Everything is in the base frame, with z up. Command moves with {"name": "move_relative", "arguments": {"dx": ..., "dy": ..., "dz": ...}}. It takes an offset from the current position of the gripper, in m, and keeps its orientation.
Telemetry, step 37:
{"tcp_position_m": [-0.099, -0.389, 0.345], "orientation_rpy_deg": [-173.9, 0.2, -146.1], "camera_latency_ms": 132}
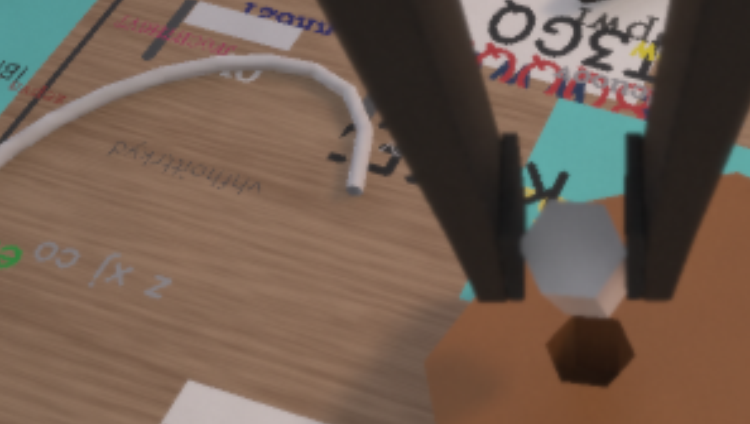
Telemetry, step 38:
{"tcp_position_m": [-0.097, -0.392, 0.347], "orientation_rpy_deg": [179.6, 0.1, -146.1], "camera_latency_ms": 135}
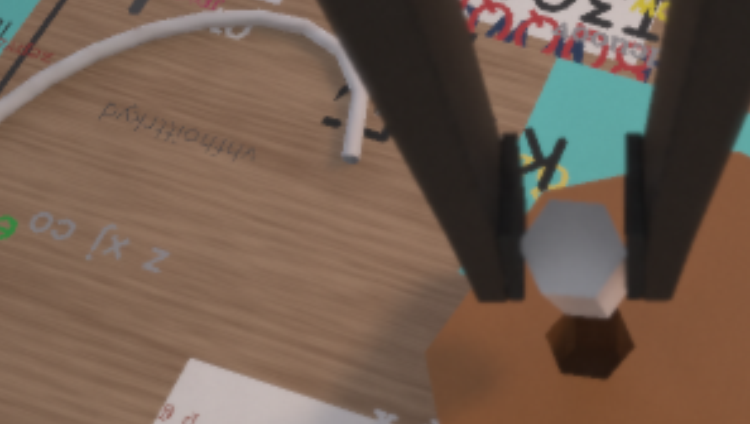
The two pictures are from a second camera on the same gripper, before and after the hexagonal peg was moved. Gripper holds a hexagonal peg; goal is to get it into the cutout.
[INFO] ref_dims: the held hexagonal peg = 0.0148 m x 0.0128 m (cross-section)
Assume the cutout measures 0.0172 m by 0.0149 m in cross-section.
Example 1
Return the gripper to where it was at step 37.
{"name": "move_relative", "arguments": {"dx": -0.002, "dy": 0.003, "dz": -0.002}}
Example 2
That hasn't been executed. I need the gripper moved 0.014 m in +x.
{"name": "move_relative", "arguments": {"dx": 0.014, "dy": 0.000, "dz": 0.000}}
